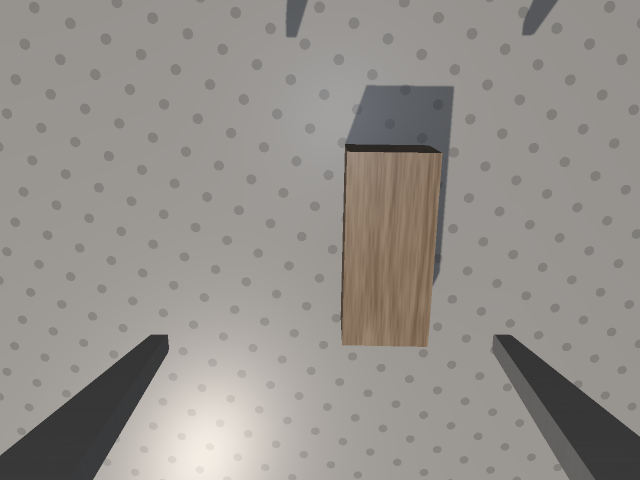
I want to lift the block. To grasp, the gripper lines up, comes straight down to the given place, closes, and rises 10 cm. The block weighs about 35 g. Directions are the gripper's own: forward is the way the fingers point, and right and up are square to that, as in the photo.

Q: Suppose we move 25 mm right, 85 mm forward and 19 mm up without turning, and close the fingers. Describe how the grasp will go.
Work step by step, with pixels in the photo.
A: Open fingertips: [292, 196] and [496, 195]
Their height above the table: 6 mm
Way in: clear.
The fingers overlap it by 20 mm from their tips.
Width at the pads: 32 mm
Once gripped, the pads press on it head-on.
Weight: about 35 g
Center of mass: [385, 244], 17 mm horizontally from the middle of where it's gripped
The pads can hold that.
Answer: It's held firmly, and lifts cleanly.

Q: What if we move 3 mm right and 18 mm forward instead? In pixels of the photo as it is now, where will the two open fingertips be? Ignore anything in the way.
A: [197, 311] and [482, 311]

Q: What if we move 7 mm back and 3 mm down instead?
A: [161, 368] and [500, 368]

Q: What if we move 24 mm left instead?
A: [72, 341] and [394, 341]

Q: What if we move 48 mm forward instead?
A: [211, 274] and [449, 274]
